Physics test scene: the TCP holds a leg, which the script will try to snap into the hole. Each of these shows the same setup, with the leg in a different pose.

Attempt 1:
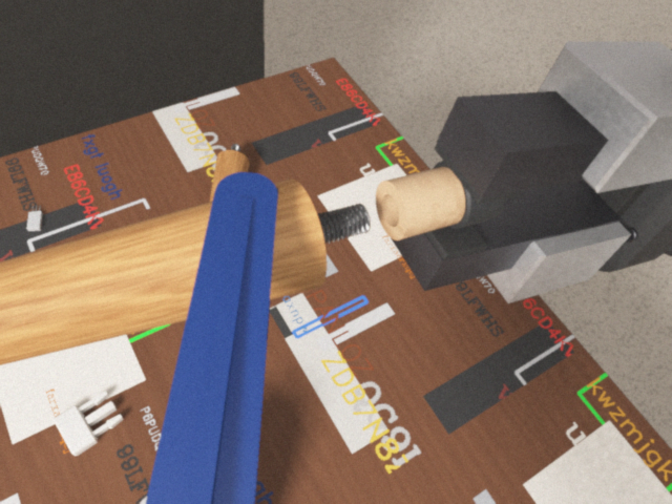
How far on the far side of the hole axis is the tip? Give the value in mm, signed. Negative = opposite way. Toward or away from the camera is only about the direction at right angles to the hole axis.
0.0

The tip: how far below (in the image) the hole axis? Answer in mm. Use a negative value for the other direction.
0.0

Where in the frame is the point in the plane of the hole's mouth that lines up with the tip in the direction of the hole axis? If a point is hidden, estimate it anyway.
(390, 210)

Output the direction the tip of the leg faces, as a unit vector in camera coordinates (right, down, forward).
[0.90, -0.25, 0.36]

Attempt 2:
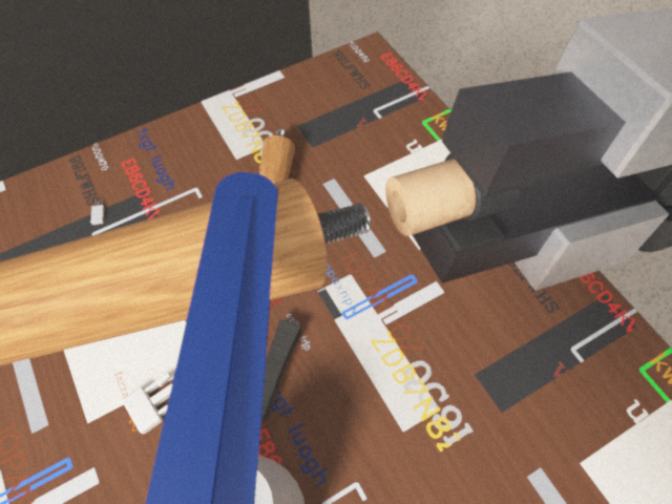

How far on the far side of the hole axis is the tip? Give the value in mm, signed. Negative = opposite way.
-0.1

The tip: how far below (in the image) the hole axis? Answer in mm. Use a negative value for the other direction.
-0.1

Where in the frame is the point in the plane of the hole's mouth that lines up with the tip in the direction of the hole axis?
(398, 206)

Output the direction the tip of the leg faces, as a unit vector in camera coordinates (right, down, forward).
[0.90, -0.25, 0.36]
